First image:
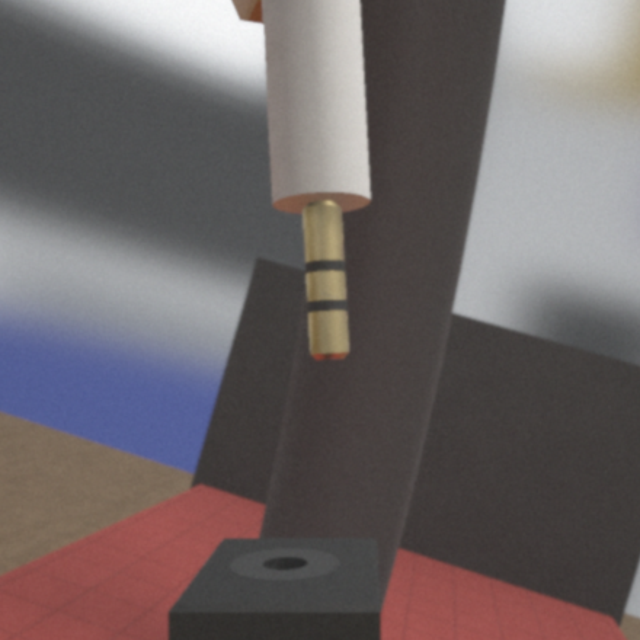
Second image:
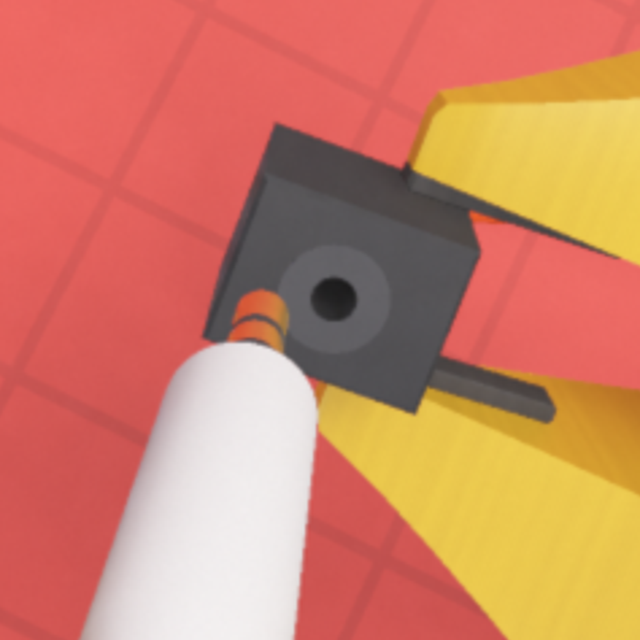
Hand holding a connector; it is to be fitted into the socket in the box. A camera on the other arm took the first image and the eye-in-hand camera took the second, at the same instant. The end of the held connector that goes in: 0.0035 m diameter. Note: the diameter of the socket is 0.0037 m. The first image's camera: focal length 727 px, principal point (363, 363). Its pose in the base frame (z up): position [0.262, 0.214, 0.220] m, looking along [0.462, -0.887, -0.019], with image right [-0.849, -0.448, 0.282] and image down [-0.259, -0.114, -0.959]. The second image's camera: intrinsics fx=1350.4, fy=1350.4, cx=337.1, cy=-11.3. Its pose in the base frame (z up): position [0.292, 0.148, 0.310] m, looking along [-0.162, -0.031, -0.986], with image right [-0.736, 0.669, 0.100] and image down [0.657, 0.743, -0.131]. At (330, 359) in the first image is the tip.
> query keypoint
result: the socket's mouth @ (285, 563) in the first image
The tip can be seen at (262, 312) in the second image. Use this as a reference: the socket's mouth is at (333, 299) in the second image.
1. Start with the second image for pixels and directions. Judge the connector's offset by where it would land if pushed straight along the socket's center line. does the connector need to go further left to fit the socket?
no
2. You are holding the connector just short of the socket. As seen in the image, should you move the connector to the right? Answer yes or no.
Yes
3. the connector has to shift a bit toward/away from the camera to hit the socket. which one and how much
away, 5.0 mm
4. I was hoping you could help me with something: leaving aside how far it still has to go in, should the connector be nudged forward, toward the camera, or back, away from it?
back
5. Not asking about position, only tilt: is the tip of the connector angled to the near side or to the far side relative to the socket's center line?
near side
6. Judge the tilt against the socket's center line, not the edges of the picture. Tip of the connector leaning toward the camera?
Yes
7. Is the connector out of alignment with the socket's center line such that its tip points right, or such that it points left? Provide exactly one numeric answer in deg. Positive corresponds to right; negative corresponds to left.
2
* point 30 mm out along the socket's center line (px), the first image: (284, 195)
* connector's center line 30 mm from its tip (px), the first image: (312, 26)
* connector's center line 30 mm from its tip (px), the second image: (200, 590)
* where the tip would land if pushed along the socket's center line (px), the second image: (275, 233)
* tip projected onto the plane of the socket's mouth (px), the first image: (330, 543)
